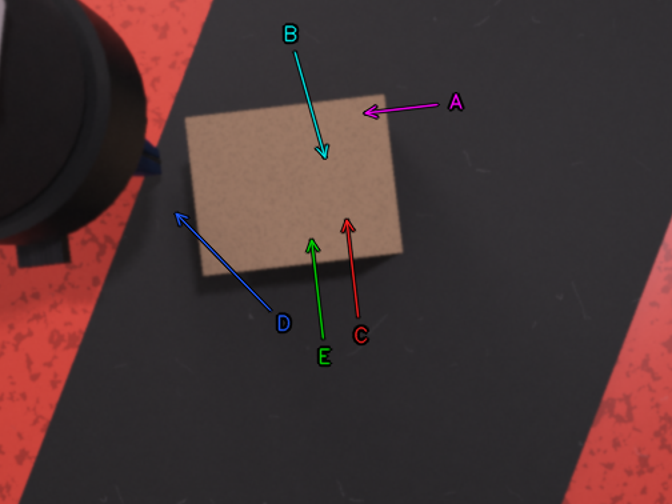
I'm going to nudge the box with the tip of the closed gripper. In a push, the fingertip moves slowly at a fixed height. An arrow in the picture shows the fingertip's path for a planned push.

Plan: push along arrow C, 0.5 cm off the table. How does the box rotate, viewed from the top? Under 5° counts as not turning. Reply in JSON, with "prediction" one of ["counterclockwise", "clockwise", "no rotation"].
{"prediction": "counterclockwise"}

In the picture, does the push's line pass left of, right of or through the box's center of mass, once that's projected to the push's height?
Right of it

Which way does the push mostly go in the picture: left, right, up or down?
up

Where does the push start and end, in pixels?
From (358, 317) to (346, 220)
